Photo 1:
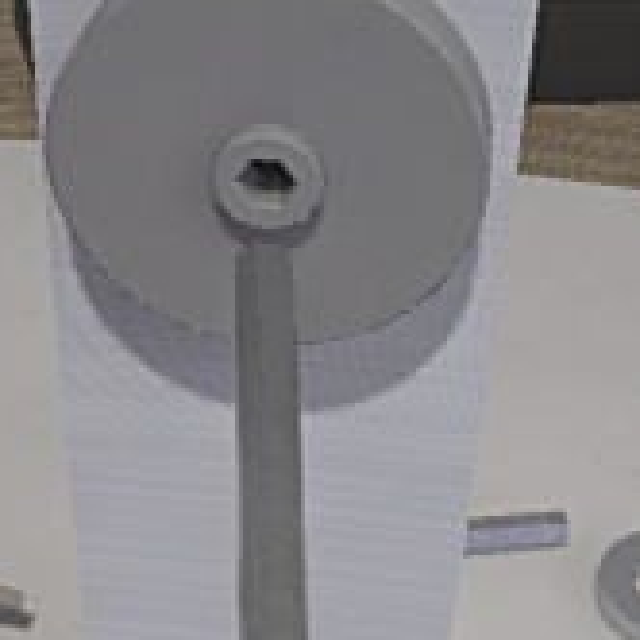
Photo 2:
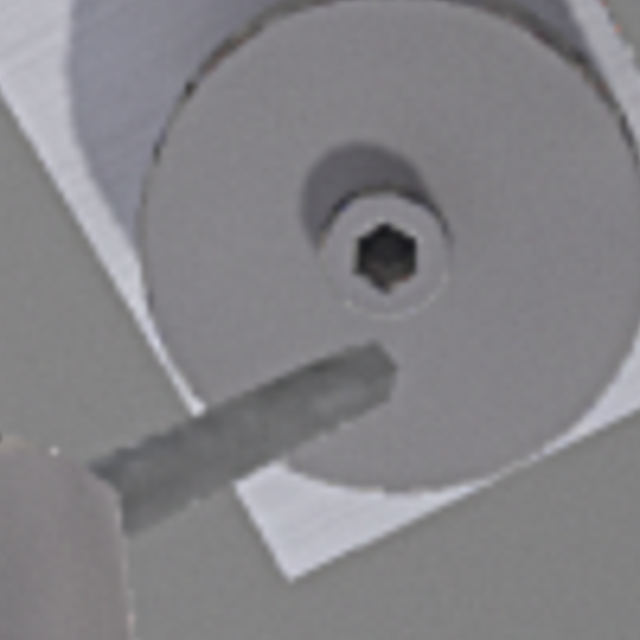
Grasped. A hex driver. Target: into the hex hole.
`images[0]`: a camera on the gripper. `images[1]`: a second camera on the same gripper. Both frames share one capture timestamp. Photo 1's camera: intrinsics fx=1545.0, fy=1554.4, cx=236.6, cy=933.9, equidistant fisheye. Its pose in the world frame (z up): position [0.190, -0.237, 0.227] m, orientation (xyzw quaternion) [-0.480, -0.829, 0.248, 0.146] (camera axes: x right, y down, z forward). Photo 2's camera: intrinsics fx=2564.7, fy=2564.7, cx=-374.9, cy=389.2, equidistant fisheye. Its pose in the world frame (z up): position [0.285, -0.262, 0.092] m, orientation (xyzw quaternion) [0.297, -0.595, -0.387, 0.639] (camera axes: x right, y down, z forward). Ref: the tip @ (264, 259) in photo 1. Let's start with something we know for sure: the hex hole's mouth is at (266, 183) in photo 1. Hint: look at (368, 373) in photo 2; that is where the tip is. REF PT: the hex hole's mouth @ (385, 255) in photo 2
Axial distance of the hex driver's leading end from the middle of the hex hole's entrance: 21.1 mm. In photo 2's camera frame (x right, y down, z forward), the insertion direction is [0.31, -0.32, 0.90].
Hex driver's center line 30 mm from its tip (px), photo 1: (270, 518)
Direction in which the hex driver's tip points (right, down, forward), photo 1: [-0.01, -0.95, 0.31]
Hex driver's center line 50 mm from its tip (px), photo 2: (141, 485)
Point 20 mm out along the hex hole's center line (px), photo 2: (378, 320)
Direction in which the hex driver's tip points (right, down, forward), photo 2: [0.56, -0.15, 0.81]
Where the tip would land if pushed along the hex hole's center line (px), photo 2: (377, 300)
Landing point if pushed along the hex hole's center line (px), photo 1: (292, 158)
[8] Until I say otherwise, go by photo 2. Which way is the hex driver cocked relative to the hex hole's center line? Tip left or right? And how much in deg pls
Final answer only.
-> Right, 16°
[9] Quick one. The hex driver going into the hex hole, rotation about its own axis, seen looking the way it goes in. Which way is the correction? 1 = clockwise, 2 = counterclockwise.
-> 2
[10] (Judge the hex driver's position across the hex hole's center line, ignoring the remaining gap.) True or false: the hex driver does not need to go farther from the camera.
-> True
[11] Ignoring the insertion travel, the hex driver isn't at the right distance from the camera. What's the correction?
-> Bring it closer to the camera.
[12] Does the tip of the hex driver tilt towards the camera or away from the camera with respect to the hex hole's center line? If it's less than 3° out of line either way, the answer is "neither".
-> Away
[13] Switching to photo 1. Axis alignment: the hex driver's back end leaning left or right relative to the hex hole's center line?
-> Right
